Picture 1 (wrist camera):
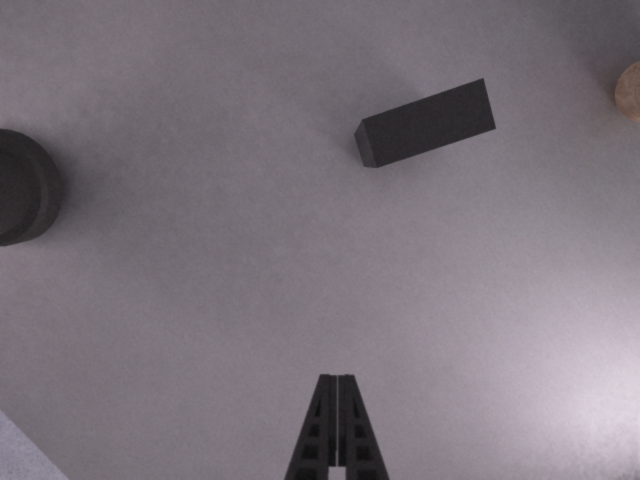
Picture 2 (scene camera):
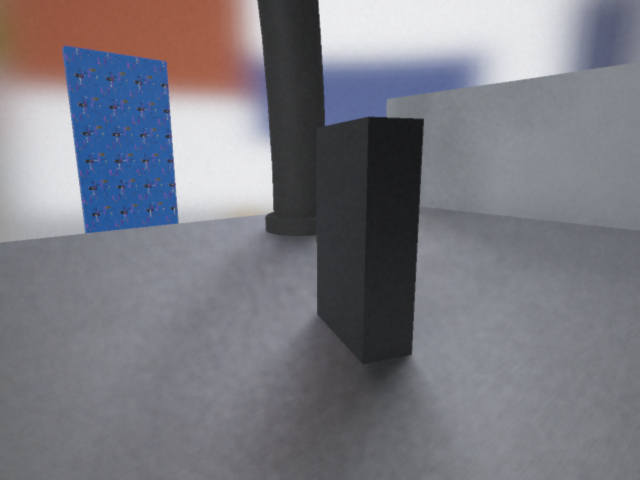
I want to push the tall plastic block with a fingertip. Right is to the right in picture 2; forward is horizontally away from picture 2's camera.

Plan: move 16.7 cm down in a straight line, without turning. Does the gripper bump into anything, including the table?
No
